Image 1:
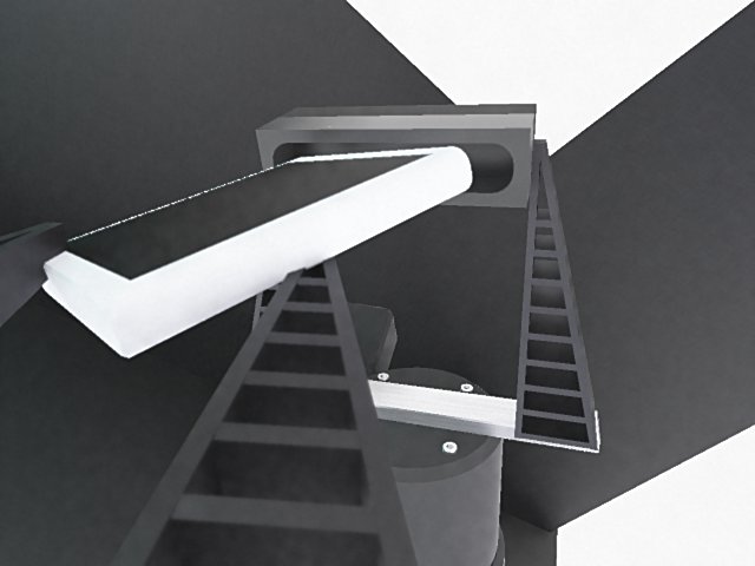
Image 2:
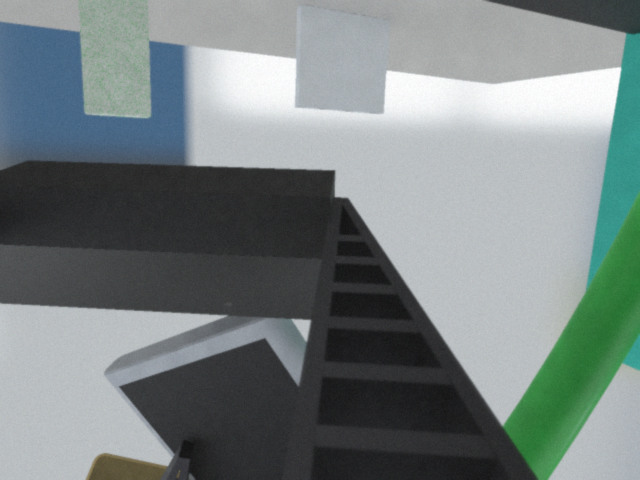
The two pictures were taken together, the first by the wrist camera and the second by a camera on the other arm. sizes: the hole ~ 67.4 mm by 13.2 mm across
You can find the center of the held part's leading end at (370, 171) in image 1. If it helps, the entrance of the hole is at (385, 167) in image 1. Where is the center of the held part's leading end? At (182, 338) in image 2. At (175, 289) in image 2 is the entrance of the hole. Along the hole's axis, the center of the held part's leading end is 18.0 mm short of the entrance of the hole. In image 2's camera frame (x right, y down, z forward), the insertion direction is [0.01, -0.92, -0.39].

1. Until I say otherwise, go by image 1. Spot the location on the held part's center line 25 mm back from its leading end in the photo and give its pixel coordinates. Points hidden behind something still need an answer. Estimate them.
(282, 206)
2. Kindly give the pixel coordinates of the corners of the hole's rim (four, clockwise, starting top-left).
(269, 142), (513, 143), (511, 194), (278, 187)
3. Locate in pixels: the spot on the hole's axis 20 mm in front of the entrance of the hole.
(361, 193)
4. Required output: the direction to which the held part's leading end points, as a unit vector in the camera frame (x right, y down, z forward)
[0.73, -0.41, 0.54]
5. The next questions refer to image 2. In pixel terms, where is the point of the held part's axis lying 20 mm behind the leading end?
(224, 394)
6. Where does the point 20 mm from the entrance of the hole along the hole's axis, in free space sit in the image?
(184, 357)
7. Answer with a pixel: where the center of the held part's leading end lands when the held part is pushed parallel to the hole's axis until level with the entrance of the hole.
(175, 278)
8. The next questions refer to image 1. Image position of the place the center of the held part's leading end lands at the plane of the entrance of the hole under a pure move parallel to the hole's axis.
(391, 149)
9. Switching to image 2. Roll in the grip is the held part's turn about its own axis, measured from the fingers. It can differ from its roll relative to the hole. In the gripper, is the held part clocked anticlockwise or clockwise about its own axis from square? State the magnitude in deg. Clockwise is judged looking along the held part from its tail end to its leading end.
21.3° anticlockwise
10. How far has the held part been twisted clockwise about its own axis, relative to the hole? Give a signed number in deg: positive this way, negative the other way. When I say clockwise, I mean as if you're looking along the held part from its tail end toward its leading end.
-12.2
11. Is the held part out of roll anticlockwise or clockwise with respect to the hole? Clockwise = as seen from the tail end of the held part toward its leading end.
Anticlockwise
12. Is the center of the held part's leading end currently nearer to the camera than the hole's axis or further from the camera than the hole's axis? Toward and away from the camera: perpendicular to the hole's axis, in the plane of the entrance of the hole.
Further
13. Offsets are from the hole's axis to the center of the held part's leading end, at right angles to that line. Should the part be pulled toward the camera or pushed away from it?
pulled
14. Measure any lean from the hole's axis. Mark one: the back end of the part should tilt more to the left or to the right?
left
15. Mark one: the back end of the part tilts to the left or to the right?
right
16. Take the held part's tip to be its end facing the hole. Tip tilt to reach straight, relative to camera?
15.5° toward the camera.
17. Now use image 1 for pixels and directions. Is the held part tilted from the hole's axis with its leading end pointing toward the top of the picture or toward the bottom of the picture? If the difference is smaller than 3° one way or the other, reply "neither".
Up
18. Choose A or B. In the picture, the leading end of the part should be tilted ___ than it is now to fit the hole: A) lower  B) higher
A
